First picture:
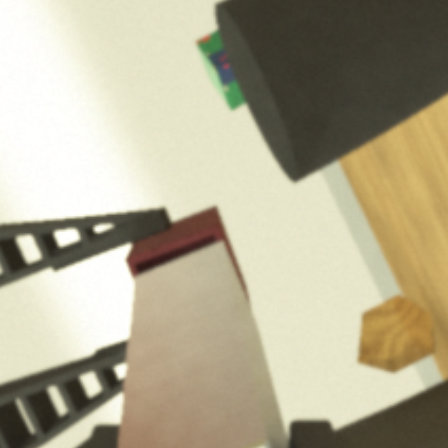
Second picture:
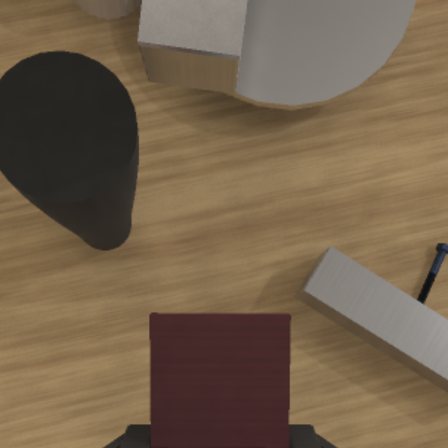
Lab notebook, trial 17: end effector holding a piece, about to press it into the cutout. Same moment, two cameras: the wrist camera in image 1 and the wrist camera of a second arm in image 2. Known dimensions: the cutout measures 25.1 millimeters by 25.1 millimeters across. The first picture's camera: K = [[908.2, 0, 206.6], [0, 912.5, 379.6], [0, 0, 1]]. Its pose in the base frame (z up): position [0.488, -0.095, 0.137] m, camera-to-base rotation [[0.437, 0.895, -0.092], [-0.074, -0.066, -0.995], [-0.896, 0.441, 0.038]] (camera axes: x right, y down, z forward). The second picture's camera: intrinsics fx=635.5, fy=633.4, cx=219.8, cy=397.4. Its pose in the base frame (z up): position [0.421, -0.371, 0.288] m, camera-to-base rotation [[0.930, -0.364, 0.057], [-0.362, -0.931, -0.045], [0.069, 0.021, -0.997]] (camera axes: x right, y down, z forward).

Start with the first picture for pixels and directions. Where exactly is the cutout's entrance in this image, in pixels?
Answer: [189, 289]
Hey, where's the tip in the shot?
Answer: [196, 300]
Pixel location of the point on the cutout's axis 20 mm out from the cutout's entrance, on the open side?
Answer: [188, 304]
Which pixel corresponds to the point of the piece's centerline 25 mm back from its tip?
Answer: [200, 340]
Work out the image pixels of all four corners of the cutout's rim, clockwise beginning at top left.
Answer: [133, 264], [214, 234], [243, 313], [165, 342]
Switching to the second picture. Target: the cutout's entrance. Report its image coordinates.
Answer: [221, 314]
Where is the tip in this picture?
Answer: [190, 71]
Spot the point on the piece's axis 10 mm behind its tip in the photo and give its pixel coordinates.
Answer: [195, 26]
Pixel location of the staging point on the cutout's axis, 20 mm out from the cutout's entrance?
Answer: [221, 226]
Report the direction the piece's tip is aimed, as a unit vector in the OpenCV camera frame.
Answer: [-0.13, 0.98, 0.12]
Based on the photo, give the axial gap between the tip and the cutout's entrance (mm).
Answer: 56
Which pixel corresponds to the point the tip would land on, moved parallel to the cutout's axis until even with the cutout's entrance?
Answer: [190, 314]
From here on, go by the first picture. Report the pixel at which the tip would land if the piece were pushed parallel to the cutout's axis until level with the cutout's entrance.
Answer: [198, 258]
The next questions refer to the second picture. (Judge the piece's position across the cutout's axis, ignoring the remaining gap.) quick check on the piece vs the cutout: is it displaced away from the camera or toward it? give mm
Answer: away from the camera, 6 mm
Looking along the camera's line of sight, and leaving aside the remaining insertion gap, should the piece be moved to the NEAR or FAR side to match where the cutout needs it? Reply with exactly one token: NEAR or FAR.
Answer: NEAR
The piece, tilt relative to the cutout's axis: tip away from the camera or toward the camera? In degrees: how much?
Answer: 0 degrees
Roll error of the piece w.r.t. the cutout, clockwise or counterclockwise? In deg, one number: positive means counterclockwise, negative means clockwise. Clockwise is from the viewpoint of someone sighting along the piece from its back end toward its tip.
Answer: 2
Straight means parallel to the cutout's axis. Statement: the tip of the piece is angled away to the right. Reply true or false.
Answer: false
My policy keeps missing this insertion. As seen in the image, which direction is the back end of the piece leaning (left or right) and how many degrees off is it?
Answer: Right, 7 degrees
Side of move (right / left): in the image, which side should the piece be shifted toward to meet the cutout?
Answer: Right
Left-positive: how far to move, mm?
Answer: -7 mm
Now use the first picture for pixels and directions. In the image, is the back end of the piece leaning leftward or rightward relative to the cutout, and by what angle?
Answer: Rightward, 2°
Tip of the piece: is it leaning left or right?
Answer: Left.
